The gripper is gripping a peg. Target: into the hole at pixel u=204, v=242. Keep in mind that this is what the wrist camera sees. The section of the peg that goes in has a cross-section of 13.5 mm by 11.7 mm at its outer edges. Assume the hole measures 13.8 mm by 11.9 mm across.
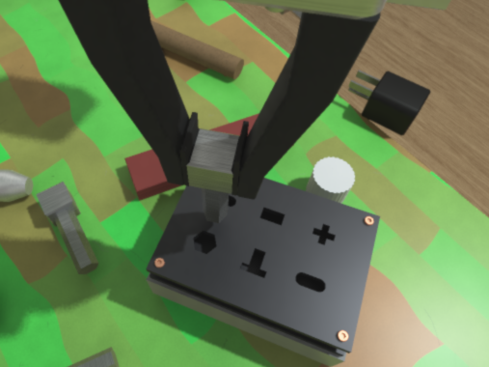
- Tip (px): (215, 212)
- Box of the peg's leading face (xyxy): [203, 201, 227, 222]
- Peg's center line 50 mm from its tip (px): (214, 163)
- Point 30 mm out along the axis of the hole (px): (203, 220)
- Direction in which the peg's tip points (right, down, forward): [0.01, 0.51, 0.86]
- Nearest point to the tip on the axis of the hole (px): (204, 234)
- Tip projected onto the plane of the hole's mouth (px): (215, 220)

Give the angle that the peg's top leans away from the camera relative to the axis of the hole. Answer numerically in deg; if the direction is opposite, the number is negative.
0.0

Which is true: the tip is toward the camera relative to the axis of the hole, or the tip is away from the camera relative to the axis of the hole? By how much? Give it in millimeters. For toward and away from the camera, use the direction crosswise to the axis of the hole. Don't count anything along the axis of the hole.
Away, 12 mm

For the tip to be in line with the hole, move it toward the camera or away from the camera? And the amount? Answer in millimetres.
Toward, 12 mm

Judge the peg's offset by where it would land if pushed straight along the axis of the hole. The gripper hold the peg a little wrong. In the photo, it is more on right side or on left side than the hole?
Right side

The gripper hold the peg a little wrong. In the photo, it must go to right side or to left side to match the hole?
Left side

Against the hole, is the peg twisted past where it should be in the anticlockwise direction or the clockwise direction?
anticlockwise

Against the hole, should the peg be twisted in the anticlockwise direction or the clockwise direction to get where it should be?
clockwise
